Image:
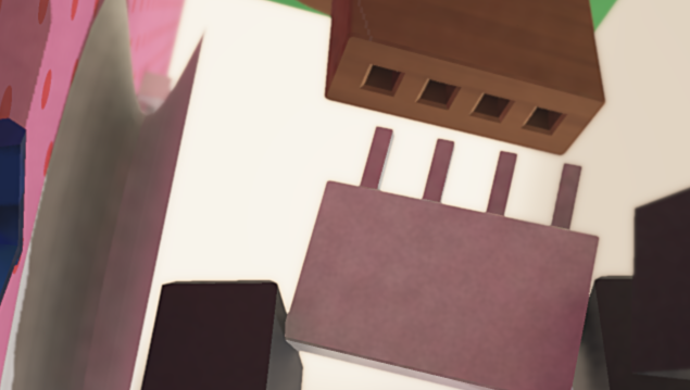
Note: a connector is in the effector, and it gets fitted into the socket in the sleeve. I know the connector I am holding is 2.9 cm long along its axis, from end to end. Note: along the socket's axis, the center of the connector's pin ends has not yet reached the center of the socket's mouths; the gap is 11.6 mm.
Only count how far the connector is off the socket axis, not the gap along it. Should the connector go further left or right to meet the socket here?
left
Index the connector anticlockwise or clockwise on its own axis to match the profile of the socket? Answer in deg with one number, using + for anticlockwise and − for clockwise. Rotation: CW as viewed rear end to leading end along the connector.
-21
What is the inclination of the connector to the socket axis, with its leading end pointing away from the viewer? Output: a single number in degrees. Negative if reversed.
-16
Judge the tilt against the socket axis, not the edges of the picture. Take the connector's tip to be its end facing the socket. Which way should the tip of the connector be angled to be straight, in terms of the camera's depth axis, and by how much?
Away from the camera, 16°
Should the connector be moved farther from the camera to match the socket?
Yes
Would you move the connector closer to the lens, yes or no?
No
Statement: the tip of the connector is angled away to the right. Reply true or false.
true
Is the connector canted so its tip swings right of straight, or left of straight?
Right
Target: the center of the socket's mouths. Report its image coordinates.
(465, 101)
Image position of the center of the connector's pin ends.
(477, 148)
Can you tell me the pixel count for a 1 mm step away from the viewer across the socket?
5.0
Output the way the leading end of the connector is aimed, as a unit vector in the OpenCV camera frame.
[0.24, -0.93, 0.28]
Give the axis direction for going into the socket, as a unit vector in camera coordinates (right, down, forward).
[0.01, -0.83, 0.56]
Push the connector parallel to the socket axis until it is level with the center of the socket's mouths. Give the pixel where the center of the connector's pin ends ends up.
(474, 81)
